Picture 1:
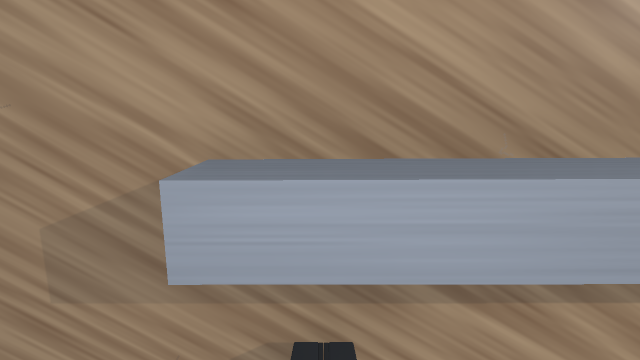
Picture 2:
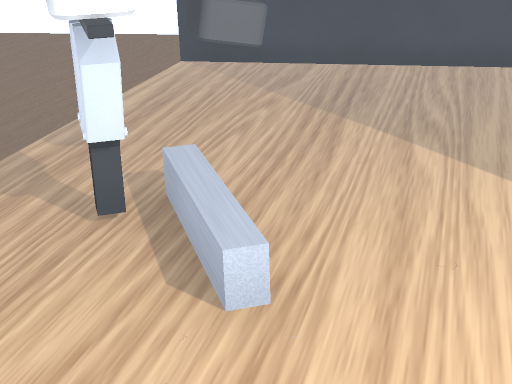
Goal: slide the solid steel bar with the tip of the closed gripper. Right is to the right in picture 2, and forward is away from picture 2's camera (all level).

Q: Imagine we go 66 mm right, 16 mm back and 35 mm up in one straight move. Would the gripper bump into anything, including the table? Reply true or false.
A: true
